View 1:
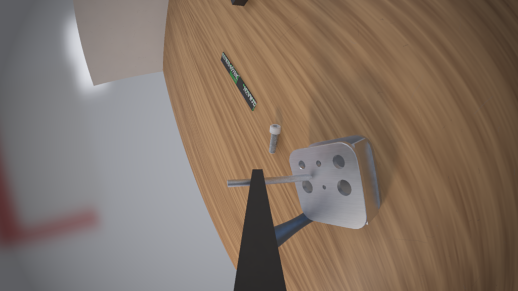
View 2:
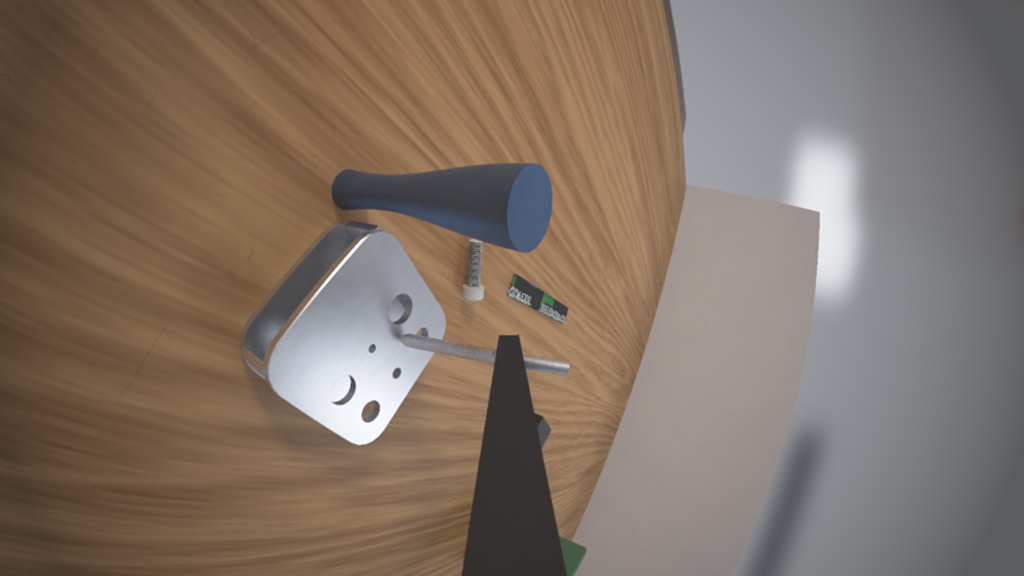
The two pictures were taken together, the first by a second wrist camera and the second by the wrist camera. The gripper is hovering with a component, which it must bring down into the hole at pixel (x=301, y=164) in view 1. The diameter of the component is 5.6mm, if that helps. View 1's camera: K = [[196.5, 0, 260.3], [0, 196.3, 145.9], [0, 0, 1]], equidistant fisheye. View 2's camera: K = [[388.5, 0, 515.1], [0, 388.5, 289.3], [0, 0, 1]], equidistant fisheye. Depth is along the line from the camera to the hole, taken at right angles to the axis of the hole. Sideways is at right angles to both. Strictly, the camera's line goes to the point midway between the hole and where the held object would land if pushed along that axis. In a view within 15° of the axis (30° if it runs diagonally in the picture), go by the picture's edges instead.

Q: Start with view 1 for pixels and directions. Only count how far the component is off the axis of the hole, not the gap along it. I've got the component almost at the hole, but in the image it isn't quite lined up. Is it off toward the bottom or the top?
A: bottom
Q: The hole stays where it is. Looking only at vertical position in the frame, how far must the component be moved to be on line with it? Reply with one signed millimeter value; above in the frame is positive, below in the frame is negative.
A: +12.7 mm
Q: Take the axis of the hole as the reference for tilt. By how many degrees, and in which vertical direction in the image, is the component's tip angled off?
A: 18° down
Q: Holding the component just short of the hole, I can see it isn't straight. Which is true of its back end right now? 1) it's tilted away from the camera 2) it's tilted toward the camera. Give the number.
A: 1
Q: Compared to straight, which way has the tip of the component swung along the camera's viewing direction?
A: Toward the camera
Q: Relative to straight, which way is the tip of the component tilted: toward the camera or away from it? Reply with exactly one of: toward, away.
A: toward
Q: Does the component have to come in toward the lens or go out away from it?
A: out
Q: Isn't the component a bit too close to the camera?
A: Yes
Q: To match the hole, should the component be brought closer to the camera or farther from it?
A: Farther
